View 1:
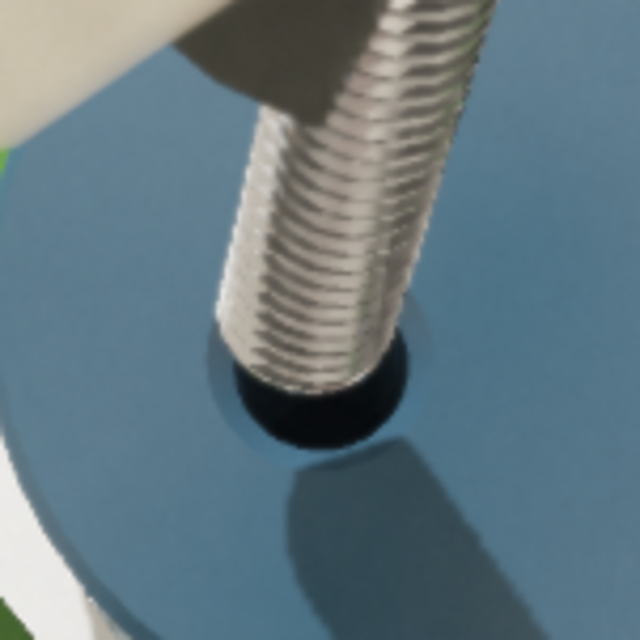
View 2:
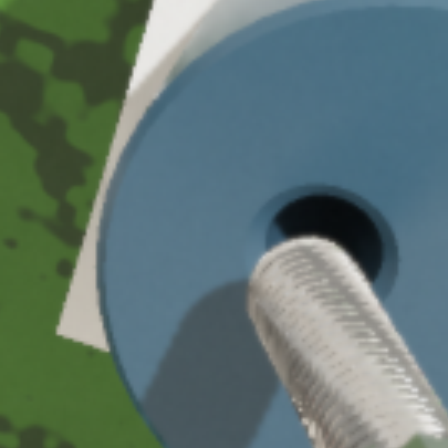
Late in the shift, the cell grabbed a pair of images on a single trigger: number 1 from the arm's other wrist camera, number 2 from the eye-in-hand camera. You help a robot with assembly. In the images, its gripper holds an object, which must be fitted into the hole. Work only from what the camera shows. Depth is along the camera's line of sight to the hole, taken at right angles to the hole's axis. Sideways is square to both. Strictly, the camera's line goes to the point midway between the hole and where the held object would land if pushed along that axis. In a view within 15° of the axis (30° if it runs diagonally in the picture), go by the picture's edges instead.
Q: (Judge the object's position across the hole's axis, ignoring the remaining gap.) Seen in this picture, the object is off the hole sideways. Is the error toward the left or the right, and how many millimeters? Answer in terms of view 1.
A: Toward the left, 0.7 mm
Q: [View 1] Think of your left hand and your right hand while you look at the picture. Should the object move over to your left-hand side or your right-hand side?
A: It should move over to the right-hand side.
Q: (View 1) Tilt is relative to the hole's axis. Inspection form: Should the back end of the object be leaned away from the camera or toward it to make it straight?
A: The back end should be leaned 16° toward the camera.
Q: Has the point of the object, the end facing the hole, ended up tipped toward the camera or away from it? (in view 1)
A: Toward the camera
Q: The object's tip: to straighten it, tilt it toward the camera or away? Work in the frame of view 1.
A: Away, by 16°.
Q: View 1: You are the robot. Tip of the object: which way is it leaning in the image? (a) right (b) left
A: b
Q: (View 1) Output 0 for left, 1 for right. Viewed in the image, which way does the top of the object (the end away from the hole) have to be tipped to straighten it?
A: 0
